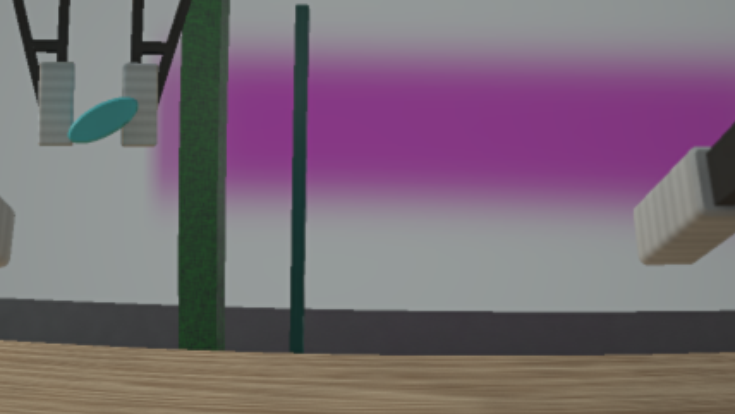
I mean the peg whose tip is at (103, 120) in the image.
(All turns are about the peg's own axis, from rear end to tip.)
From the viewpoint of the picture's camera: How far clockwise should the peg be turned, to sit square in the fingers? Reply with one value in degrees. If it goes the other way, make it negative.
28
